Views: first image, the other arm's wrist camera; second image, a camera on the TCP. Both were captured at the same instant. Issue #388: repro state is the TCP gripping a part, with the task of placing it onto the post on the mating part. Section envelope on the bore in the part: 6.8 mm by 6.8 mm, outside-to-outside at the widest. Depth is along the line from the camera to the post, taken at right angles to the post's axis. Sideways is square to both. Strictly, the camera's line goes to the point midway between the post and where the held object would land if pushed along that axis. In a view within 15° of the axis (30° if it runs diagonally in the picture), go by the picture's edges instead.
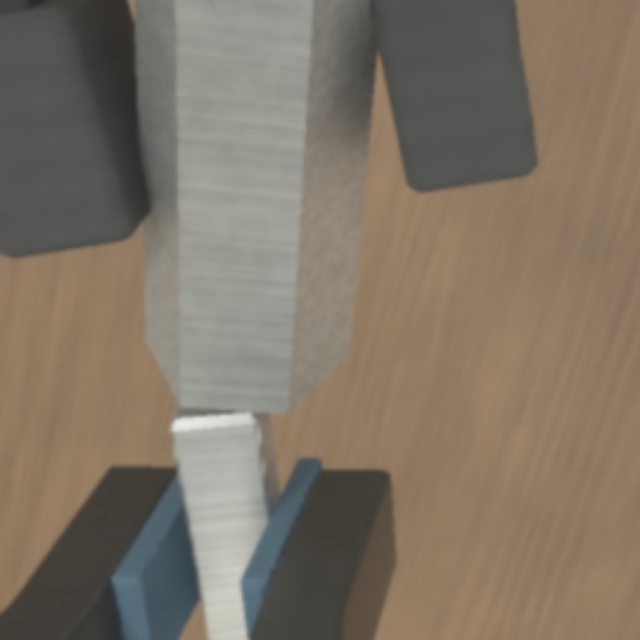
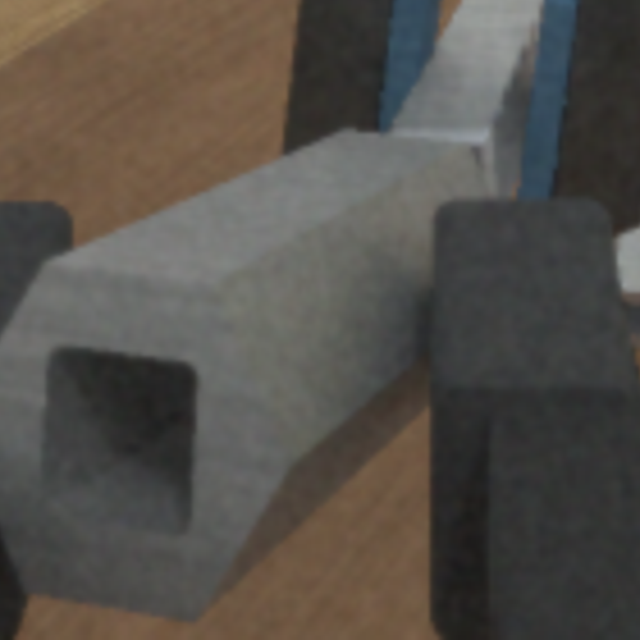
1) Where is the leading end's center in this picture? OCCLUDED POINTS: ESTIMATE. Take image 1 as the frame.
(248, 351)
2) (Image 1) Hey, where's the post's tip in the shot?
(217, 394)
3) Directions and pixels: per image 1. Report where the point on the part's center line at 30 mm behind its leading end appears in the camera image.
(259, 9)
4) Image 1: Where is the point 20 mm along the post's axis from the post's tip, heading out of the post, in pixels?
(180, 157)
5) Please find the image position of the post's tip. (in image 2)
(439, 188)
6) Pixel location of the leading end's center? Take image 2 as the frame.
(401, 251)
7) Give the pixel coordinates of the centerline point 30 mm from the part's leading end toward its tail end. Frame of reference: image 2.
(180, 397)
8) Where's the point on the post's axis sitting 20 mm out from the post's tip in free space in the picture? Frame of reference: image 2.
(376, 331)
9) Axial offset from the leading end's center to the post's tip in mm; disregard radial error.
1.6 mm
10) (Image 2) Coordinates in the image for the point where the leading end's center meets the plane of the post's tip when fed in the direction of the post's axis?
(406, 241)
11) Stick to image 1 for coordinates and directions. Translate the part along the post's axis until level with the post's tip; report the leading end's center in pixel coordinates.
(251, 367)
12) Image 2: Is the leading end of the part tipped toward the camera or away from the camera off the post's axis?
Away
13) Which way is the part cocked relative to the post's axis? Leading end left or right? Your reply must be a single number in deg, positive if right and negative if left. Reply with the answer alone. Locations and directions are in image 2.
12
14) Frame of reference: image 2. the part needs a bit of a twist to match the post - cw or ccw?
ccw
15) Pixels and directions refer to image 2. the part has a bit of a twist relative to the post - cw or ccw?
cw
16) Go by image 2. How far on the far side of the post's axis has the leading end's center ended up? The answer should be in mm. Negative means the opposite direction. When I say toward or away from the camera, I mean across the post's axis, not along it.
3.8
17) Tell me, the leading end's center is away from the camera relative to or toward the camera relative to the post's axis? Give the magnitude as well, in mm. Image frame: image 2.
Away, 3.8 mm
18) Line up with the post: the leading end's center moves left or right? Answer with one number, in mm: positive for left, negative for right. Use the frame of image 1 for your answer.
2.7
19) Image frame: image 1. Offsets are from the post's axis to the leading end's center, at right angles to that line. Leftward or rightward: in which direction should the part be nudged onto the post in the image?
Leftward
